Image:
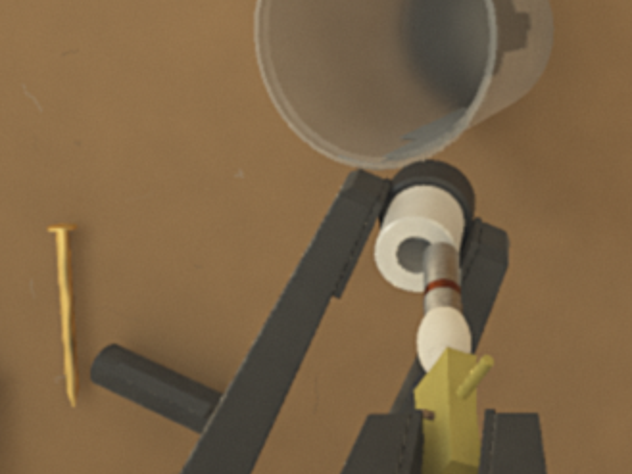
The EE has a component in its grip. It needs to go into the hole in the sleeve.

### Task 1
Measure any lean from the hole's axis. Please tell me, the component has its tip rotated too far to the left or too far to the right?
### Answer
Too far to the left.
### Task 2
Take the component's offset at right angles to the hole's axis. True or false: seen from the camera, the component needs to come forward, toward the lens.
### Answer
False
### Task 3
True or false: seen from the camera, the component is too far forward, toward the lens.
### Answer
True
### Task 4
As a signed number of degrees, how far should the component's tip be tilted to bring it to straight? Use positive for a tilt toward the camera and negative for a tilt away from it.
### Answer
-16°
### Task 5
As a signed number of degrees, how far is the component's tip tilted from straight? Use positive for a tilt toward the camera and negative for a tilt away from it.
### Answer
+16°
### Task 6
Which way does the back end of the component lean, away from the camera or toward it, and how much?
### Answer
Away from the camera, 16 degrees.
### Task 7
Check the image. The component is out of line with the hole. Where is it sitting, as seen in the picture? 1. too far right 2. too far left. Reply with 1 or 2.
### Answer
1
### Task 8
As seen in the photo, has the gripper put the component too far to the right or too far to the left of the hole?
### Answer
It has put it too far to the right.
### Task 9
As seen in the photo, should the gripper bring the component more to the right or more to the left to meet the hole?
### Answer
It should bring it more to the left.
